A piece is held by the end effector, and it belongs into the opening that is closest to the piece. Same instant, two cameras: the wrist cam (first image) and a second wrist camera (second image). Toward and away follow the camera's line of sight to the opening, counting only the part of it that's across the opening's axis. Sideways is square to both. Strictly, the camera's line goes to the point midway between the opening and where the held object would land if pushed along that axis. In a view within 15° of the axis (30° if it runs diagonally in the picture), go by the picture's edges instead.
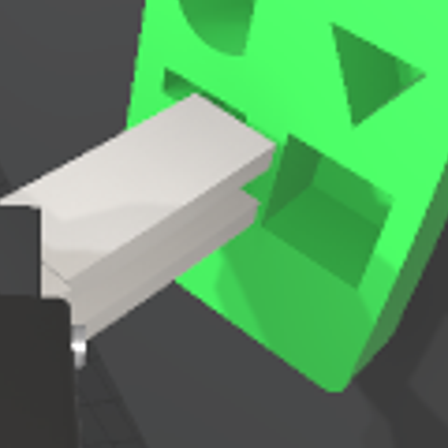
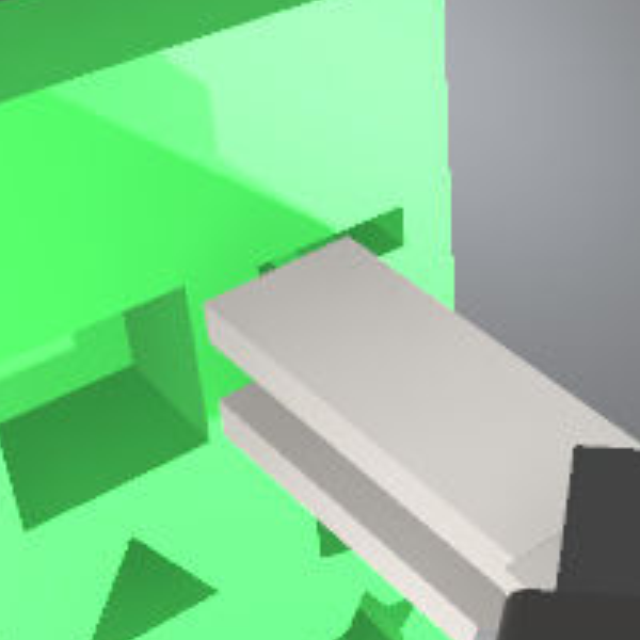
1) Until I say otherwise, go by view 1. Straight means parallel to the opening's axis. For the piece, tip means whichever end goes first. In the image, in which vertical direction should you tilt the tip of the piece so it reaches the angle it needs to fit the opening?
Up
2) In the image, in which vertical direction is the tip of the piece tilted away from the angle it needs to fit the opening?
Down
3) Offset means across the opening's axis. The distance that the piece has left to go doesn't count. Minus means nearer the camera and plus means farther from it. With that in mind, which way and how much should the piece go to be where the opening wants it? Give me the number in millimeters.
+4.2 mm
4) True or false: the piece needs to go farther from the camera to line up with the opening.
True
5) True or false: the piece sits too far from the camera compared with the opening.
False
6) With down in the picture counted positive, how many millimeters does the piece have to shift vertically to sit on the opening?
-7.0 mm
